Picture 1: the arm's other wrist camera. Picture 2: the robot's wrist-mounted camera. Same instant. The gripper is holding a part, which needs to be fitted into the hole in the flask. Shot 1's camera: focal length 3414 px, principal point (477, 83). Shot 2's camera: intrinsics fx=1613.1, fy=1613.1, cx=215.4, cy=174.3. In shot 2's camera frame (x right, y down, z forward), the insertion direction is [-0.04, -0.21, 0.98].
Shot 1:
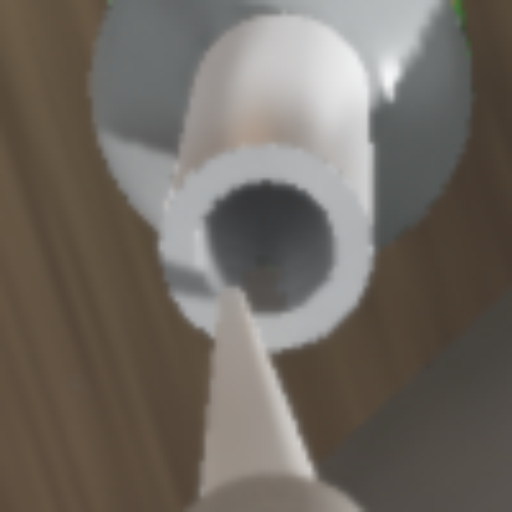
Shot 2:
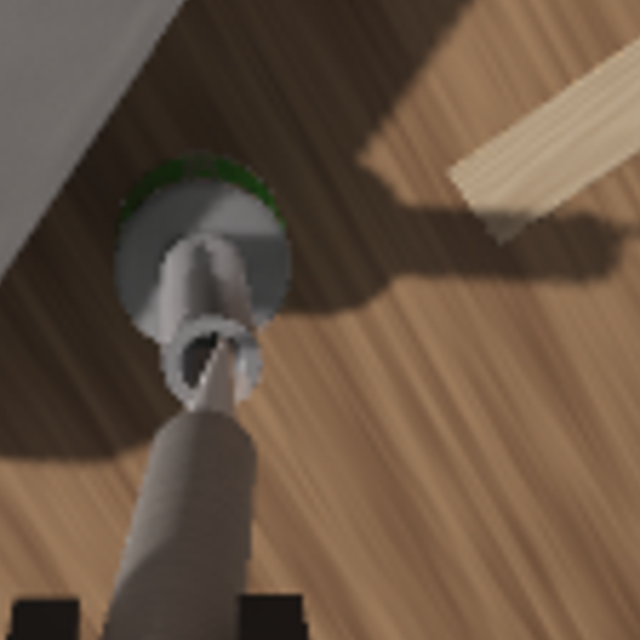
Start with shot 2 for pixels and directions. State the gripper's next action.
Swing the part's rear end 5° right and 3° to the far side, pivoting on its tip. Shift the part 2 mm left and 3 mm to the far side. Then slide it straight in.
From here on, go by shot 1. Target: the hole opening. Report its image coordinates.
(266, 248)
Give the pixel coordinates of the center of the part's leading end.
(231, 298)
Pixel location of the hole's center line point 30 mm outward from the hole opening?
(254, 372)
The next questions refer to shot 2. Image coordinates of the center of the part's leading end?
(224, 343)
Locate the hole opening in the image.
(212, 363)
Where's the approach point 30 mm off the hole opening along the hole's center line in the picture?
(220, 439)
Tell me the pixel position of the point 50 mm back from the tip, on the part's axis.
(203, 463)
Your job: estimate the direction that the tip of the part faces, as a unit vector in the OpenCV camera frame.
[0.05, -0.17, 0.98]
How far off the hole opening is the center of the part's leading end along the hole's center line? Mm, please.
1 mm
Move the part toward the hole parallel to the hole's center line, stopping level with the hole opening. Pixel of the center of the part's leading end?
(223, 340)
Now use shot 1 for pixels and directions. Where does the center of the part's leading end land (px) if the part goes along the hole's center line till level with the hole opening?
(231, 292)
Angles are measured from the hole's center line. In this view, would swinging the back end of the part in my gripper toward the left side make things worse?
No
